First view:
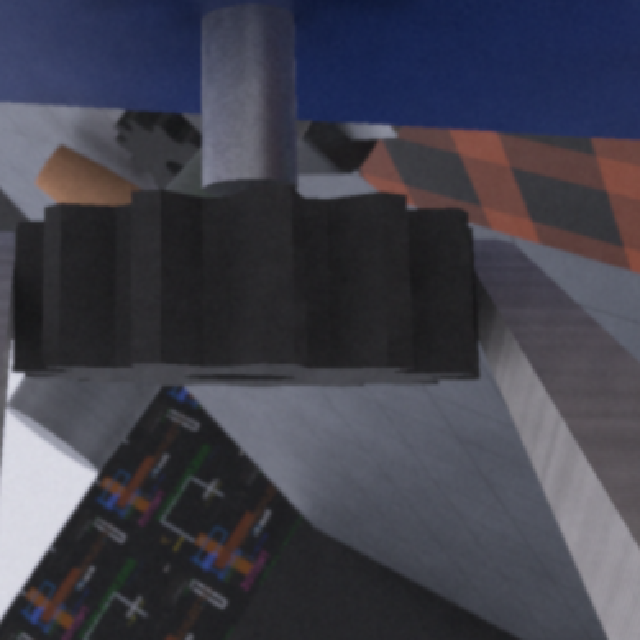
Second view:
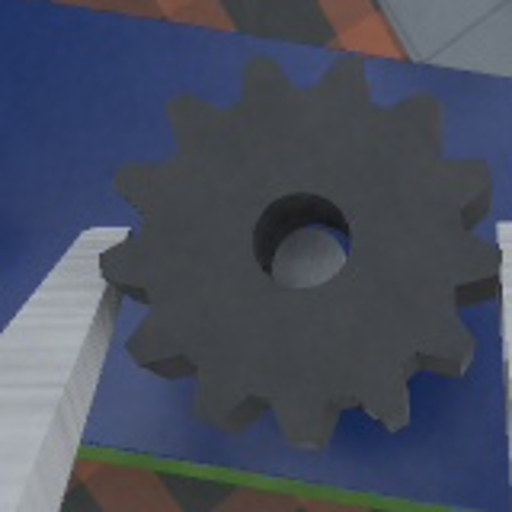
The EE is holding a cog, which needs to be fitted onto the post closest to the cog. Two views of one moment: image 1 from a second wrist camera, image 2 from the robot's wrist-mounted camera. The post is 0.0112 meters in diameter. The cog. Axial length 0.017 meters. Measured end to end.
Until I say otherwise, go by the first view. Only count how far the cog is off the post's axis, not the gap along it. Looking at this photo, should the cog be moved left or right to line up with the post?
It should be moved right.
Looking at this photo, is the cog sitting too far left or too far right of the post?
It's sitting too far left.
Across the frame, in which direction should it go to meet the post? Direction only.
right
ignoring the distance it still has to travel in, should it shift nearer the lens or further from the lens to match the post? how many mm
further from the lens, 1.9 mm
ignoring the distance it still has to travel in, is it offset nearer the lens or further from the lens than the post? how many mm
nearer the lens, 1.9 mm
